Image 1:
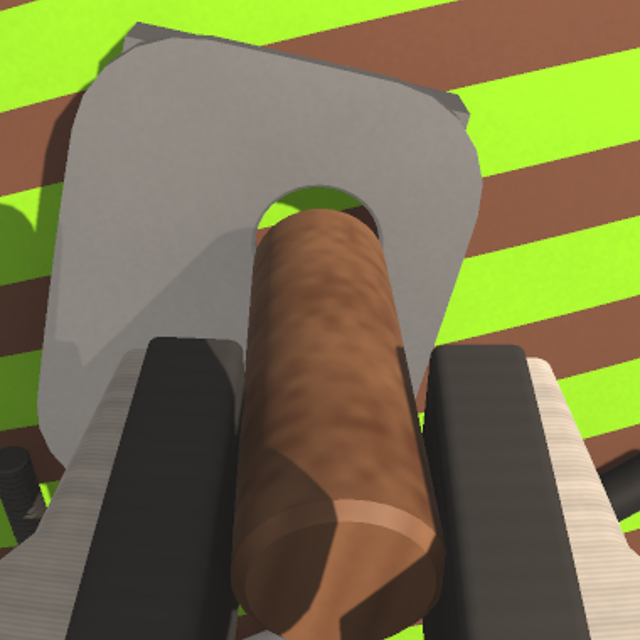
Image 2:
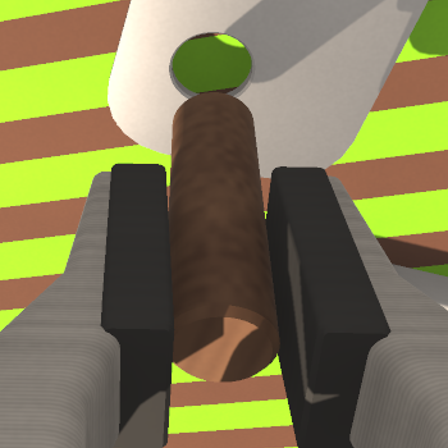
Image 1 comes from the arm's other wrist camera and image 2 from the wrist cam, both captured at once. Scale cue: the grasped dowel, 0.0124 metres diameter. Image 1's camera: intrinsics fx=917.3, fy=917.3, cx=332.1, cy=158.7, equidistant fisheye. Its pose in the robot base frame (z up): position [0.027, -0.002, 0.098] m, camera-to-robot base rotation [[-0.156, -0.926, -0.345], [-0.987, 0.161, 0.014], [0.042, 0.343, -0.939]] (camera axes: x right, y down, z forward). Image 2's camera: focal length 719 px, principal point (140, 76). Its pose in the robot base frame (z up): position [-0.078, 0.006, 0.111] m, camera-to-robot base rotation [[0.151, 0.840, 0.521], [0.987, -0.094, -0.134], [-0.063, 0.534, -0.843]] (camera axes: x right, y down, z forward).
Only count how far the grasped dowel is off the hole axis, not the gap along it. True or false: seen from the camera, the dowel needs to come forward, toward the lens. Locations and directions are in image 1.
False
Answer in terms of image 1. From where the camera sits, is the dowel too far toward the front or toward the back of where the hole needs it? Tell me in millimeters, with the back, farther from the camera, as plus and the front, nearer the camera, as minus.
-3.0 mm
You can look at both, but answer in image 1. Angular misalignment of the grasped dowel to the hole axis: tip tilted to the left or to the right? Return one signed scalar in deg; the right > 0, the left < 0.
0.0
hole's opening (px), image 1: (317, 246)
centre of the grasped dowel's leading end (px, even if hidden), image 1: (319, 265)
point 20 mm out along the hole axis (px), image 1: (323, 345)
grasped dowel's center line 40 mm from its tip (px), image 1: (340, 577)
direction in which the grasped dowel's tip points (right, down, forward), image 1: [-0.04, -0.34, 0.94]
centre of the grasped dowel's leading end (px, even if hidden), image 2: (213, 122)
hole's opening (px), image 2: (211, 69)
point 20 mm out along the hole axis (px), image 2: (214, 144)
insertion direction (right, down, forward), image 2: [0.06, -0.53, 0.84]
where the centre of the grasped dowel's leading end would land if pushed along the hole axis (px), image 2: (211, 85)
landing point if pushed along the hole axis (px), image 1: (316, 220)
